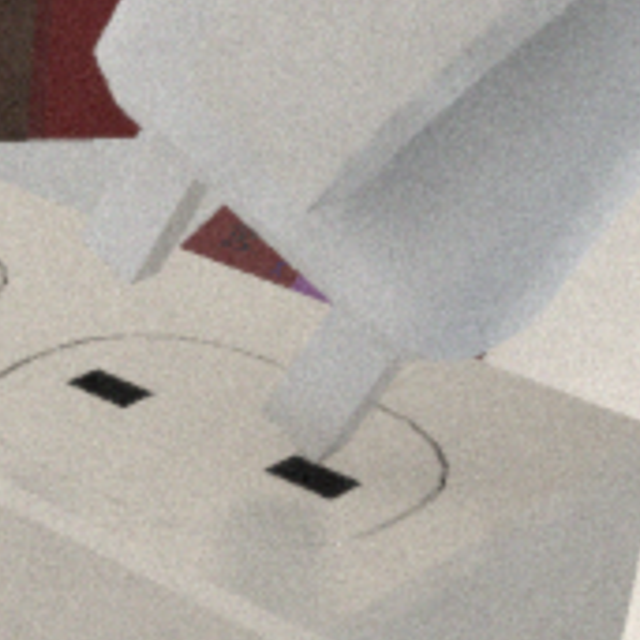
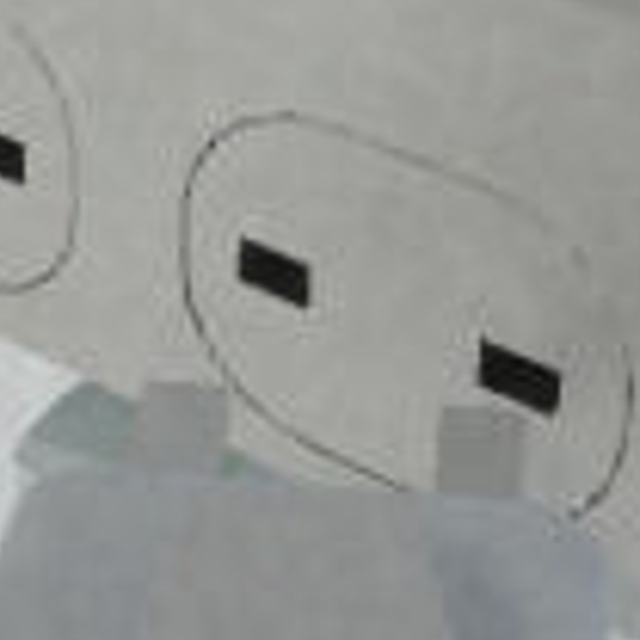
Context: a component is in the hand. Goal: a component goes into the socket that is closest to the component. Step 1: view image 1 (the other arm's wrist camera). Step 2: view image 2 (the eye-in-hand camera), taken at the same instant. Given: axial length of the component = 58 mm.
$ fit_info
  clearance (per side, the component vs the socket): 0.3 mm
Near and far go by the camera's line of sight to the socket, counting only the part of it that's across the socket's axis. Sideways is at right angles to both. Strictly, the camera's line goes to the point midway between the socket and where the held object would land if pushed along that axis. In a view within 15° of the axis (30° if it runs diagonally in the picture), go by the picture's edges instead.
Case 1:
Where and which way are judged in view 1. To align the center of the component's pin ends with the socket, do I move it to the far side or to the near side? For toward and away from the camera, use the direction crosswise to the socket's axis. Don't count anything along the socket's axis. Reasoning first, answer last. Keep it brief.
View 1: tip at x=204, y=345, socket at x=207, y=430
View 2: tip at x=334, y=411, socket at x=392, y=324
Let g be the gap along the axis, d the offset away from view 1's camera, and s the offset to the right in view 1
s ≈ -1.0 mm
In view 1 it looks 7.1 mm out along the axis: 0.9 g + 0.45 d = 7.1
In view 2 it looks 1.1 mm across the axis (right is positive): -0.89 d + 0.45 s = 1.1
Solving: g = 8.8 mm, d = -1.7 mm
=> Far side
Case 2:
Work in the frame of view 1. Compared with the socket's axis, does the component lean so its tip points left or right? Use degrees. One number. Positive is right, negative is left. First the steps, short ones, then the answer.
Tip at x=204, y=345
10 mm back along its center line: x=260, y=259
If it were straight, that would be at x=216, y=234
The difference has a component of 45.9 px right
At about 12.42 px/mm, that's 45.9 / 12.42 = 3.7 mm
Its tail end leans asin(3.7 / 10) = 22° that way, so its tip points left
=> -22
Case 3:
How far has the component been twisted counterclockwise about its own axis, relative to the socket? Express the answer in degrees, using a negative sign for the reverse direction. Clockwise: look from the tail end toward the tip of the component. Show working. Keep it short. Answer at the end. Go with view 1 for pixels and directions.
Across its tip, its midline runs from x=91, y=236 to x=325, y=461
Matched to the socket, that would run from x=95, y=234 to x=321, y=463
So it's rolled about 2° counterclockwise
=> 2
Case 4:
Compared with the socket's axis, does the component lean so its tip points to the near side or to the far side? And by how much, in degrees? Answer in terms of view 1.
Far side, 13°
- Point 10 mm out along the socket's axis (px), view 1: x=219, y=325
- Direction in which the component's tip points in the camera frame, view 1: [-0.36, 0.69, 0.62]
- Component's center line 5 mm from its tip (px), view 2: x=327, y=457
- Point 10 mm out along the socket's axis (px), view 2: x=325, y=399
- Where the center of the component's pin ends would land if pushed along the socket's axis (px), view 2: x=392, y=345
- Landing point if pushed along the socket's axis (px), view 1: x=194, y=438
